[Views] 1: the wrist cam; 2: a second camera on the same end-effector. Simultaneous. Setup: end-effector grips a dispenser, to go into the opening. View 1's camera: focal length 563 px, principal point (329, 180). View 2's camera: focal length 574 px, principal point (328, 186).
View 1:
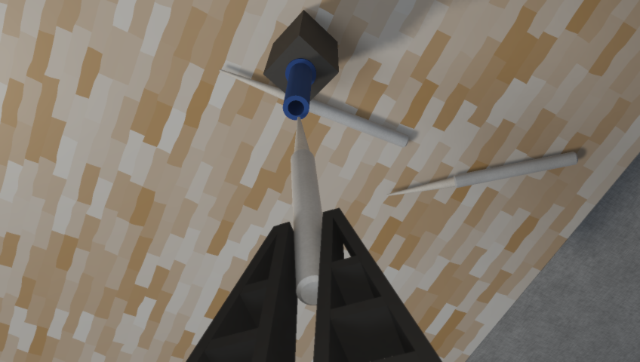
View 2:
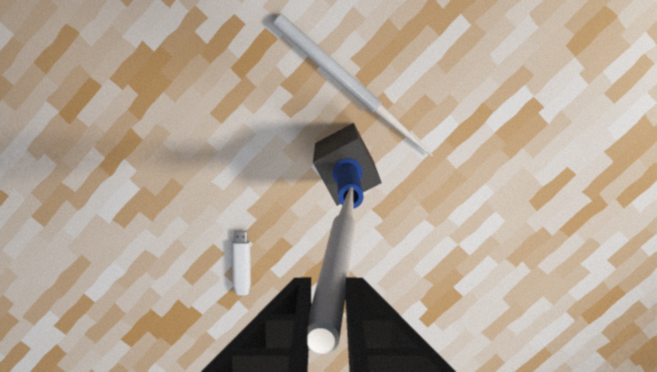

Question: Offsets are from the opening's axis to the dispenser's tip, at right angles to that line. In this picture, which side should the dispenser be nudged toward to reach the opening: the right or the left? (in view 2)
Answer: It should be nudged toward the left.
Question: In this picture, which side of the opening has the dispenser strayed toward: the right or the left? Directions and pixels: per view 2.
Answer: It has strayed toward the right.
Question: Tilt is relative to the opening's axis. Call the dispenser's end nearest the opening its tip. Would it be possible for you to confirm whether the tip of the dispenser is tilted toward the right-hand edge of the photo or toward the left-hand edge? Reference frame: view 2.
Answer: It is tilted toward the right-hand edge.
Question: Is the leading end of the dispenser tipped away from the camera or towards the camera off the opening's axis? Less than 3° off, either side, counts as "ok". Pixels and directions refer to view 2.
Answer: ok
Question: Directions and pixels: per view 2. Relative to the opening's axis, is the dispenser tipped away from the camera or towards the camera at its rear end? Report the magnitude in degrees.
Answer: 1° away
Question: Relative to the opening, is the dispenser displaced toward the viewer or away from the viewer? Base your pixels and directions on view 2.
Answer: Toward the viewer
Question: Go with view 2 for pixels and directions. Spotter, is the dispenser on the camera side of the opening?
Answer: Yes
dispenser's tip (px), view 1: (298, 118)
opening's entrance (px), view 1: (295, 108)
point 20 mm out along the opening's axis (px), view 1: (293, 127)
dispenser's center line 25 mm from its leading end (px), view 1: (300, 139)
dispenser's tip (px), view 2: (351, 188)
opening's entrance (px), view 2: (350, 196)
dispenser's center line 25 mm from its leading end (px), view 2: (347, 207)
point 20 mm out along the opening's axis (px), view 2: (352, 210)
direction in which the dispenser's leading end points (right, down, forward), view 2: [0.10, -0.28, 0.96]
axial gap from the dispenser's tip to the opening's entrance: 1.4 mm
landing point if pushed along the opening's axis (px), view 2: (351, 187)
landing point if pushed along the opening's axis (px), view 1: (299, 116)
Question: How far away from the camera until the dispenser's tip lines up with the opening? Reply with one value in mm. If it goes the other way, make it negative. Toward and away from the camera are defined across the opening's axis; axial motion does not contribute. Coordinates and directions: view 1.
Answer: -3.6
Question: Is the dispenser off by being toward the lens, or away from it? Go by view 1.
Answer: Away from the lens, 3.6 mm.
